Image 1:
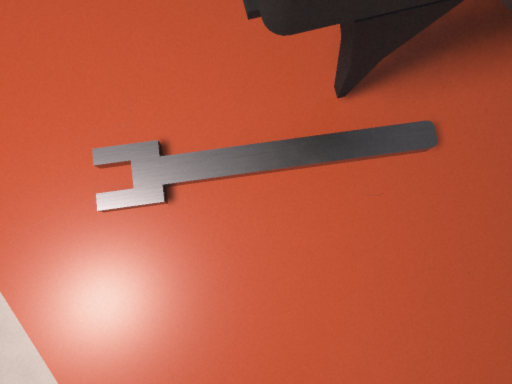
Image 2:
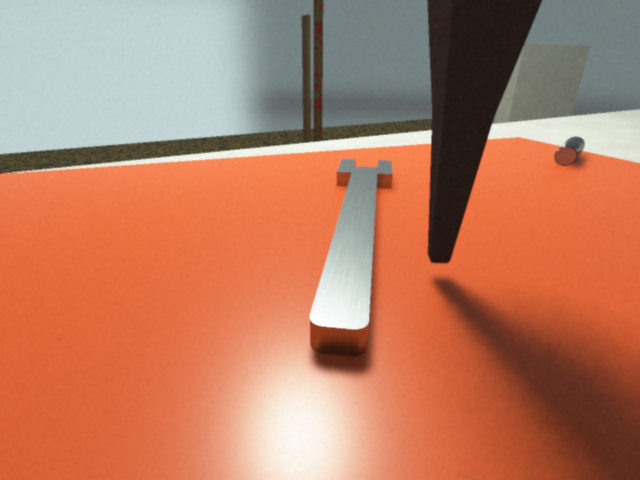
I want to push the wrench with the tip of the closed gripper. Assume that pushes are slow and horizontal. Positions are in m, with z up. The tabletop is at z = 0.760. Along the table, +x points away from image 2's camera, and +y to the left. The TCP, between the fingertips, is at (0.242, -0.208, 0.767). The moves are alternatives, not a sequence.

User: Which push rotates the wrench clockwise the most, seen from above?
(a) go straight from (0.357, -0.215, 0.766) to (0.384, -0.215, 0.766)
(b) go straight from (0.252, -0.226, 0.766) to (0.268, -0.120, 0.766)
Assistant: (b)

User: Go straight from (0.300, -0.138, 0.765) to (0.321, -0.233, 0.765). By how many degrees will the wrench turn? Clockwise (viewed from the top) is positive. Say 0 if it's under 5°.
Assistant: -28

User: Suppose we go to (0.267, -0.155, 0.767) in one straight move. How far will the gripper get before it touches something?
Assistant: About 0.026 m

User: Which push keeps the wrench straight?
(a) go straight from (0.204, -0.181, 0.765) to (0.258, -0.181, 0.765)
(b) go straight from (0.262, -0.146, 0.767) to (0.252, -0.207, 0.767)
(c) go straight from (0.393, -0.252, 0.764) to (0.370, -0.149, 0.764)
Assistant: (a)

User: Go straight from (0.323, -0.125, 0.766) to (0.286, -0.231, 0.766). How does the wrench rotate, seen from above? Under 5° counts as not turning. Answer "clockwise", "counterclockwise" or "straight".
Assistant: counterclockwise

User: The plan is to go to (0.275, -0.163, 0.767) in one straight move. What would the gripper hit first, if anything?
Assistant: The wrench

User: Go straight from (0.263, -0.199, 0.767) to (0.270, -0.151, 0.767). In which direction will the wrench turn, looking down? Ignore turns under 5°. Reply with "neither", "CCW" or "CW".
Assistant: CW

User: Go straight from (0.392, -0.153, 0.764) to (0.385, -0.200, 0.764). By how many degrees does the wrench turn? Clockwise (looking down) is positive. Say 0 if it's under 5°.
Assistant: 14

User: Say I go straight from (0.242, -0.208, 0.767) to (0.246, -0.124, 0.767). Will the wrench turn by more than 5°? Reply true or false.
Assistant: true

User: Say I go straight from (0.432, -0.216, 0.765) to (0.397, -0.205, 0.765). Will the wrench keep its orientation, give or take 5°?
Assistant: Yes.

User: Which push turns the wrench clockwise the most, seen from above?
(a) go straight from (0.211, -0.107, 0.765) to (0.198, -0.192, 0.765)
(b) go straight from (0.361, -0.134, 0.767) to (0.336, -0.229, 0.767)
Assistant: (b)

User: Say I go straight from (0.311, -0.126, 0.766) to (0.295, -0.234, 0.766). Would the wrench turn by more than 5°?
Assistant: Yes
